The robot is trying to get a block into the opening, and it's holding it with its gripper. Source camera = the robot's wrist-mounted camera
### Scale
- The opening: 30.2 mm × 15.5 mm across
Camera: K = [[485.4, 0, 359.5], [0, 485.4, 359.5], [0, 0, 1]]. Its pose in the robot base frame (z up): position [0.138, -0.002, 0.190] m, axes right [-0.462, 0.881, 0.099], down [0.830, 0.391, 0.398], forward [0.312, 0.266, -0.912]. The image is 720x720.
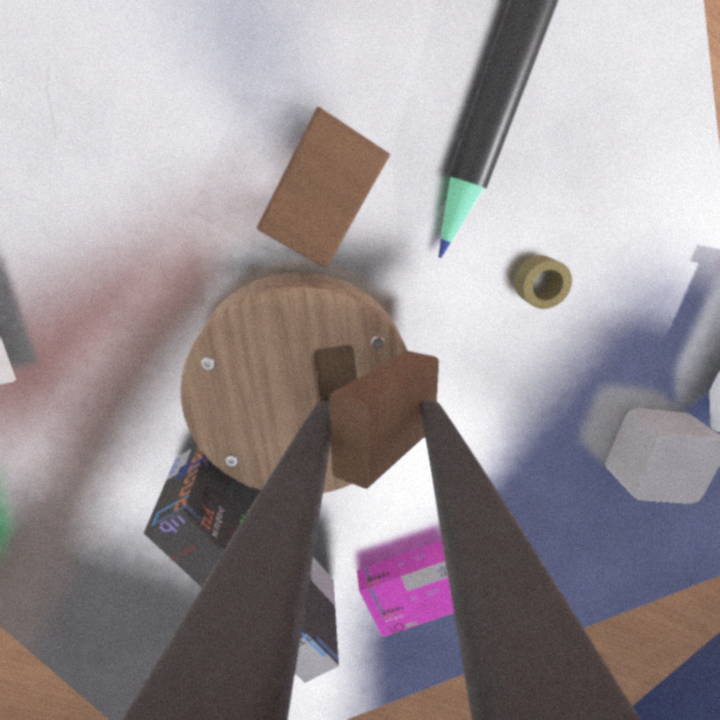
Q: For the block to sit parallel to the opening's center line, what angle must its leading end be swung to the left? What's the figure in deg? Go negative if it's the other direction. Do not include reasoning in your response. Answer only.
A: 37
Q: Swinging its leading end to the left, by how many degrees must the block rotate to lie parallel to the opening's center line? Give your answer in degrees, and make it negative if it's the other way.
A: 37
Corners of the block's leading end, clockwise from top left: (405, 350), (438, 357), (435, 428), (404, 419)
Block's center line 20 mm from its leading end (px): (392, 410)
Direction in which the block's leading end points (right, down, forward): [0.56, -0.29, 0.77]
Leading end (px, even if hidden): (420, 390)
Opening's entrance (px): (337, 384)
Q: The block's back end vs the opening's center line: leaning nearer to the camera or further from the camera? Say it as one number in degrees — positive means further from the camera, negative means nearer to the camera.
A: -15
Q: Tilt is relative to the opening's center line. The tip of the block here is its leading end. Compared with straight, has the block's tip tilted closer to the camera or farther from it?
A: Farther from the camera.
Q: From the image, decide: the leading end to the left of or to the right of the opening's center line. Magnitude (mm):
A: Right, 29.0 mm
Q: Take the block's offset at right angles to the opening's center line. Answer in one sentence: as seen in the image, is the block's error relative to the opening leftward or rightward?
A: Its error is rightward.
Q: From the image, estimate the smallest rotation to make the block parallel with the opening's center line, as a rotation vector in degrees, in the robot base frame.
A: [-37, -16, 0]
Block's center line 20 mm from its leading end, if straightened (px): (433, 418)
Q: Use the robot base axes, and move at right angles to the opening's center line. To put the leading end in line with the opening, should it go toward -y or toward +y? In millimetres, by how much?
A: -y, 24.8 mm
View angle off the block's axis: 35 degrees
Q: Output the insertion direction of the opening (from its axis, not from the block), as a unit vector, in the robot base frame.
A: [0.00, 0.00, -1.00]
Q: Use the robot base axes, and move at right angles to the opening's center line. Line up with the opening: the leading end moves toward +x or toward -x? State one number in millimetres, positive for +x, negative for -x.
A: 15.9
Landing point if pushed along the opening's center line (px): (413, 375)
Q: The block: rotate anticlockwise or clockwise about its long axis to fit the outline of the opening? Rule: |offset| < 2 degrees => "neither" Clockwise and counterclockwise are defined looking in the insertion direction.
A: Anticlockwise
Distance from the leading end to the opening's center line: 29.5 mm
